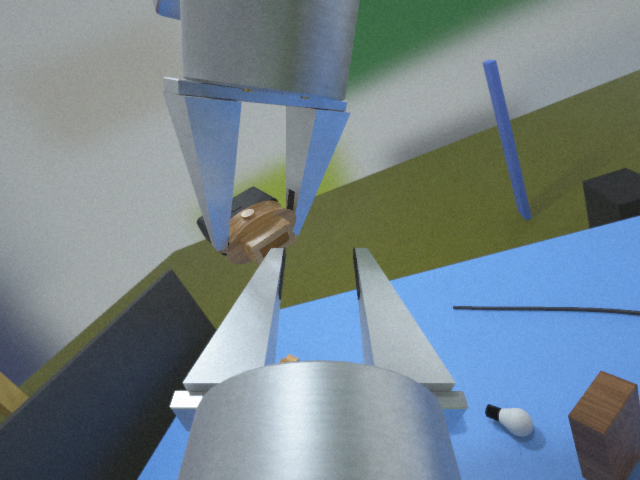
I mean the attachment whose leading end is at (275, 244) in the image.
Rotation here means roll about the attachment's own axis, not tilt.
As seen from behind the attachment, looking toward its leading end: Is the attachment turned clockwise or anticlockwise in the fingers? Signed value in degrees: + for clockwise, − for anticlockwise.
+26
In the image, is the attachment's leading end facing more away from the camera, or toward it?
Toward
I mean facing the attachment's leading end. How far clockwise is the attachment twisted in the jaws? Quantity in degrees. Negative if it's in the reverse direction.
-26
